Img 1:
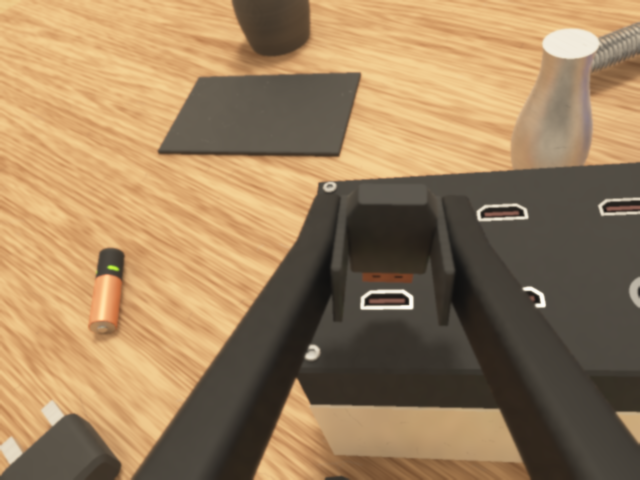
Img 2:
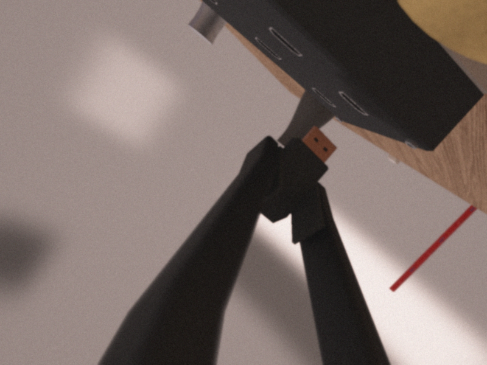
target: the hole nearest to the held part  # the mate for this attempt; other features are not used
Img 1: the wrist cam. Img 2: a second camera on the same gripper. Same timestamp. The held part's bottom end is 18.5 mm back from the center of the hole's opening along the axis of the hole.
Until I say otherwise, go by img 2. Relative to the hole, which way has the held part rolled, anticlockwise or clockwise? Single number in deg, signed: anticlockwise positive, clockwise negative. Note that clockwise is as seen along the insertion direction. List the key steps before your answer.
Across its tip, its midline runs from (314, 125) to (334, 147)
Matched to the hole, that would run from (314, 125) to (334, 147)
So it's rolled about 0°
=> 0
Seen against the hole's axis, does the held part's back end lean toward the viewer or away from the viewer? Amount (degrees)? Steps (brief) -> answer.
If it were straight, the held part would be seen about 86° from end-on
It's seen about 74° from end-on
Its back end leans 86 - 74 = 12° toward the viewer, so its tip points away from the viewer
=> 12° toward
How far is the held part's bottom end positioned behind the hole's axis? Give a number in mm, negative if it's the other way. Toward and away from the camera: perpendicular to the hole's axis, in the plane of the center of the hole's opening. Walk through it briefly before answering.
Img 2: tip at (324, 136), hole at (352, 103)
Img 1: tip at (387, 275), hole at (386, 299)
Let g be the gap along the axis, d the offset away from img 2's camera, and s the offset to the right in img 2
s ≈ -0.2 mm
In img 2 it looks 17.4 mm out along the axis: 0.98 g + 0.2 d = 17.4
In img 1 it looks 6.8 mm out along the axis: 0.53 g + 0.82 d - 0.23 s = 6.8
Solving: g = 18.5 mm, d = -3.7 mm
=> -3.7
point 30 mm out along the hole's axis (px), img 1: (377, 242)
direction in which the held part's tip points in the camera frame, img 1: [0.09, 0.47, 0.88]
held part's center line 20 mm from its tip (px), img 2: (294, 171)
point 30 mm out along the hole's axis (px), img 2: (308, 157)
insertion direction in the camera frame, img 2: [0.60, -0.77, -0.20]
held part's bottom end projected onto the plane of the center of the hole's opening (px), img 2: (353, 101)
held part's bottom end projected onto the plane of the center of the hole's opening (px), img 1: (391, 308)
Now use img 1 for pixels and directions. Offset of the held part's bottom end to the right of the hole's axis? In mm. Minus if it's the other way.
+1.3
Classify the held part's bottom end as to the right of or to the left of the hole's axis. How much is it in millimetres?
1.3 mm right
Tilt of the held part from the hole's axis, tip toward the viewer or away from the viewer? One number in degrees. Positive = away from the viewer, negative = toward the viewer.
+11
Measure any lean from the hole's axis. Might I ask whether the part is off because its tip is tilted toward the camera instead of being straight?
No
